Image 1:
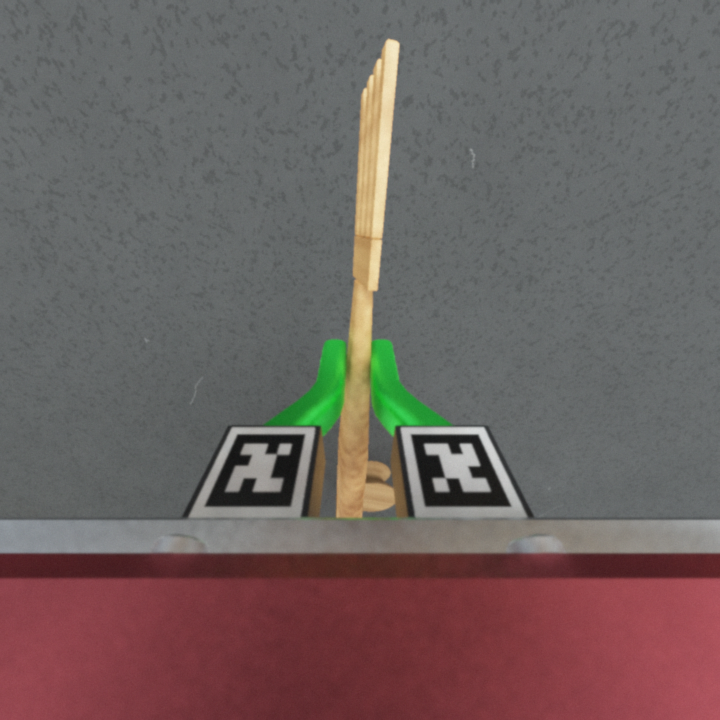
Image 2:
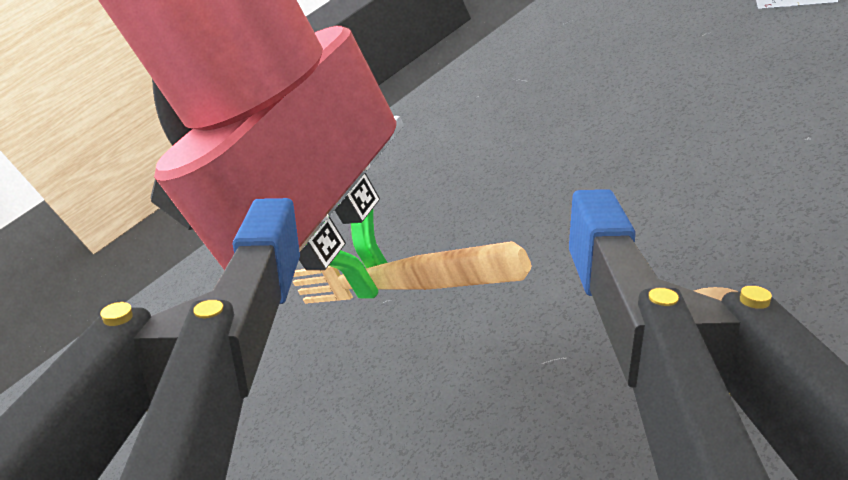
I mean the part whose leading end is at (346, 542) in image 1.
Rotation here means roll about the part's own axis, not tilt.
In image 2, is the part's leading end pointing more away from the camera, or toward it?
toward
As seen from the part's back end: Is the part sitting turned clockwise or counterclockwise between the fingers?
counterclockwise
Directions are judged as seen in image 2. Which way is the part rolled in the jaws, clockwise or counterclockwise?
clockwise
